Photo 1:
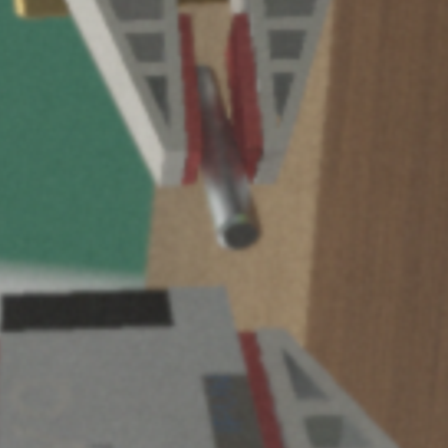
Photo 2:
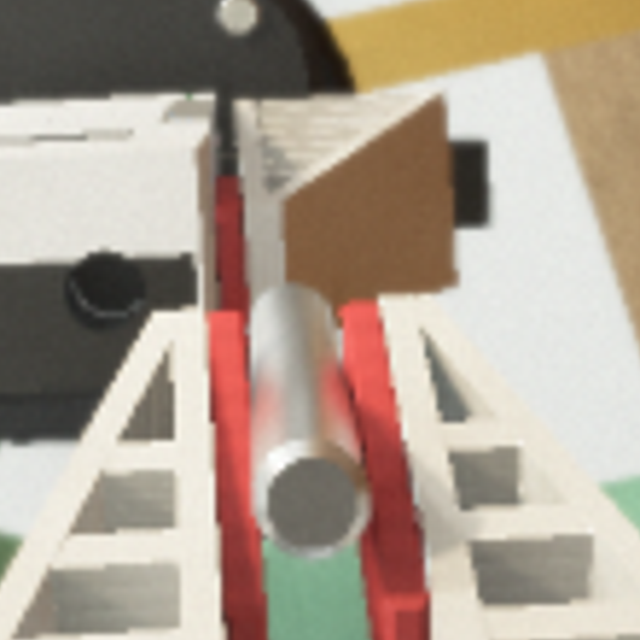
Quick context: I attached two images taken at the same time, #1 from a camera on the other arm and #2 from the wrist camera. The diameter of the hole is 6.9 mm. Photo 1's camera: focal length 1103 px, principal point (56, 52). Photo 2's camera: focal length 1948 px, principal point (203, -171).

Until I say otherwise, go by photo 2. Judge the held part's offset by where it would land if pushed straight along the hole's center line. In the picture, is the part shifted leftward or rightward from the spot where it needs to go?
It's shifted rightward.
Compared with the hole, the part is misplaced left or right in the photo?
Right
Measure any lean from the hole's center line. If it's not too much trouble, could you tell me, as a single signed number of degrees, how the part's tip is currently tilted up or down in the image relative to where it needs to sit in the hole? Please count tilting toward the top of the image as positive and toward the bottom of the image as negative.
+2°
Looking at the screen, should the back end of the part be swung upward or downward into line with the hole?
upward
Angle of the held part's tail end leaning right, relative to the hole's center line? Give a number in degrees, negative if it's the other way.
0
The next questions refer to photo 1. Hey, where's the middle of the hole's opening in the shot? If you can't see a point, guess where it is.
(142, 341)
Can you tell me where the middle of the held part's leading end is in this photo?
(240, 236)
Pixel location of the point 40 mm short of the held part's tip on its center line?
(200, 85)
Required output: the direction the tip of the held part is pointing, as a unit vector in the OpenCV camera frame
[0.02, 0.49, -0.87]
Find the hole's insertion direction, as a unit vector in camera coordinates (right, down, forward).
[0.02, 0.46, -0.89]
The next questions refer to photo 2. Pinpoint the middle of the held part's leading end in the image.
(290, 324)
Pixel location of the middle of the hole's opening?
(104, 291)
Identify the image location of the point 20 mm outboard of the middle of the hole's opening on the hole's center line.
(87, 336)
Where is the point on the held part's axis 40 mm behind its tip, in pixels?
(310, 487)
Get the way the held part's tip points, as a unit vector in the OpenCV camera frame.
[0.02, 0.03, 1.00]
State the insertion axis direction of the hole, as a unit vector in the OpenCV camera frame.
[0.02, 0.07, 1.00]
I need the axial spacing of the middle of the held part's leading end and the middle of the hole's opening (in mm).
20 mm
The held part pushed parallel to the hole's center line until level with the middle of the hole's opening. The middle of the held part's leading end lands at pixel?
(284, 280)
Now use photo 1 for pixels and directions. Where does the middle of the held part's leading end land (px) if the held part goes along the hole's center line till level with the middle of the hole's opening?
(268, 337)
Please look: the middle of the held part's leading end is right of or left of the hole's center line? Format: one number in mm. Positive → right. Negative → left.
15
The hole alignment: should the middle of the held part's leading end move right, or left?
left
